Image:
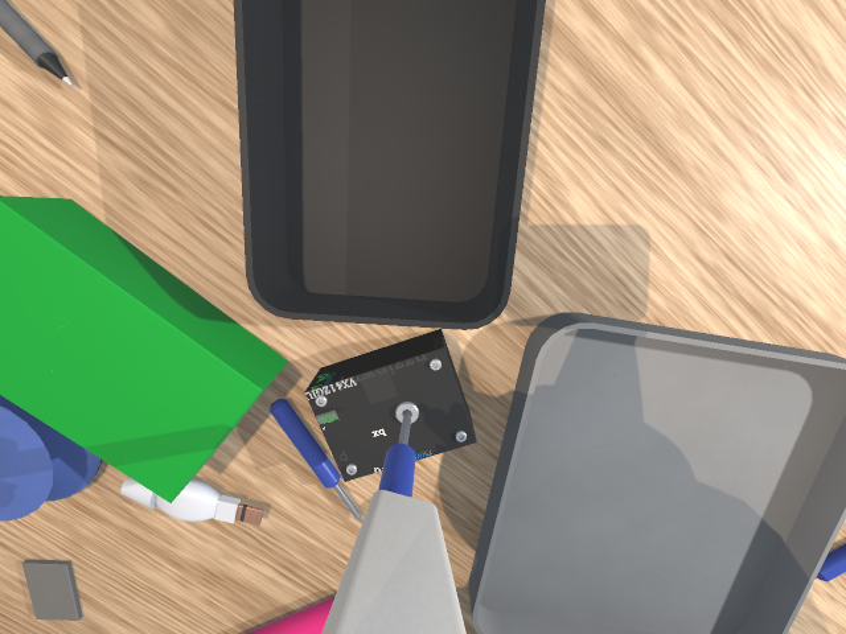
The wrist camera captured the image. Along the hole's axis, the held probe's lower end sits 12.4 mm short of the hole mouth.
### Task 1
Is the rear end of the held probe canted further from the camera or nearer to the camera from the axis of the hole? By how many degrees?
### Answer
nearer, 1 degree

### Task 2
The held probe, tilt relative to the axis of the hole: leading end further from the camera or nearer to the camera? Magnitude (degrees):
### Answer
further, 1 degree

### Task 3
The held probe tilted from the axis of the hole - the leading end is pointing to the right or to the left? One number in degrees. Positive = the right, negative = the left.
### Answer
2

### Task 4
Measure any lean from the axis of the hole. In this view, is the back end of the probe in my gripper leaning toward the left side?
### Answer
Yes

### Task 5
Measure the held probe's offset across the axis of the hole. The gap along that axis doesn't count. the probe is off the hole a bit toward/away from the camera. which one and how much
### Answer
toward, 7.0 mm

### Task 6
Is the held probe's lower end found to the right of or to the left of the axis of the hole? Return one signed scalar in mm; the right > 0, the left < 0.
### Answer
0.3

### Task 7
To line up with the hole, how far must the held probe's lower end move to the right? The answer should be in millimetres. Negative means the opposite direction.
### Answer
-0.3
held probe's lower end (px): [407, 413]
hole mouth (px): [407, 414]
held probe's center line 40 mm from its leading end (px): [397, 481]
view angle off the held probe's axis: 28 degrees
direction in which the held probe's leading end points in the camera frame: [0.04, -0.24, 0.97]
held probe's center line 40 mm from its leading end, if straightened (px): [402, 483]
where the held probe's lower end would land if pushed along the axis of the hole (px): [409, 398]
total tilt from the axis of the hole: 2 degrees
